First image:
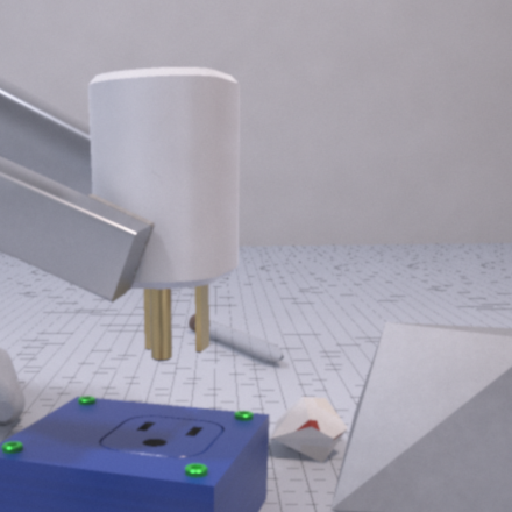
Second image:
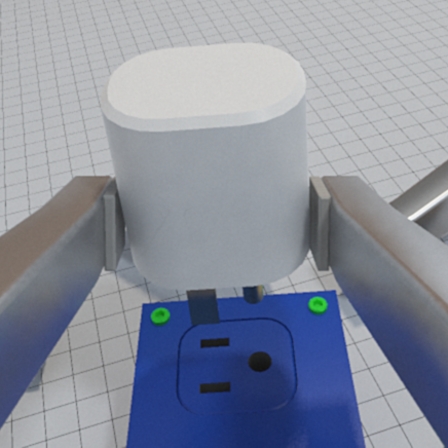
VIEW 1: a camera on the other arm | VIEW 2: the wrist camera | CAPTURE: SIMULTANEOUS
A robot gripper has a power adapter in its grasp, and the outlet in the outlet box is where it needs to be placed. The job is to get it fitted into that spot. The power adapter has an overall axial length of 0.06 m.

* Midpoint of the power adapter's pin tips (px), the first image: [170, 353]
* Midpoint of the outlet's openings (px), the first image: [162, 435]
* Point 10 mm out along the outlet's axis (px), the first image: [162, 395]
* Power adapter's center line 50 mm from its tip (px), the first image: [166, 129]
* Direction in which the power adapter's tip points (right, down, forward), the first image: [0.04, 0.96, 0.29]
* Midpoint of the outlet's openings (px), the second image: [235, 363]
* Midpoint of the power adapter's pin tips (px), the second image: [228, 299]
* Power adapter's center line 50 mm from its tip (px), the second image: [207, 123]
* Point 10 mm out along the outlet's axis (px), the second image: [232, 335]
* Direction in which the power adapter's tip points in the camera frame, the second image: [0.09, 0.85, 0.52]
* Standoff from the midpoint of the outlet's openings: 20.5 mm
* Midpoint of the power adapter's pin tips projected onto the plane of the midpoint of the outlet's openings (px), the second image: [235, 356]
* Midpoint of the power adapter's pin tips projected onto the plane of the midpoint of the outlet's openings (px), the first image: [170, 435]
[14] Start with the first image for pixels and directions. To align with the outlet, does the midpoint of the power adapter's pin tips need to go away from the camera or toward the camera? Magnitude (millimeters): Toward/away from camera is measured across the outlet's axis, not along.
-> Away, 0.6 mm
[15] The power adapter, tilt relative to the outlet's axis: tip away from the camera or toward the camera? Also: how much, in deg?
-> 0 degrees
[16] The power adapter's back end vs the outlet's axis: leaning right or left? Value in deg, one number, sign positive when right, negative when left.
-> -1
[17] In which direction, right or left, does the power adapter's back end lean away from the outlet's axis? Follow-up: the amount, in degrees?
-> Left, 1 degree
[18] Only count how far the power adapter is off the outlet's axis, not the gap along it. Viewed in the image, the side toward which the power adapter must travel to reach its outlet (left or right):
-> Left
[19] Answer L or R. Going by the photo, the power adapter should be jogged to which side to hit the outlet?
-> L
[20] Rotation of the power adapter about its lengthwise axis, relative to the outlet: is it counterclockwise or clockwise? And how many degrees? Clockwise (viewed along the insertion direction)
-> 0 degrees
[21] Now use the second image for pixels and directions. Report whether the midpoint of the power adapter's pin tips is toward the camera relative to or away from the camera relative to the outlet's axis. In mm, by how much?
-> Away, 1.9 mm
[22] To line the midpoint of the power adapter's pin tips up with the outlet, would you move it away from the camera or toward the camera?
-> Toward
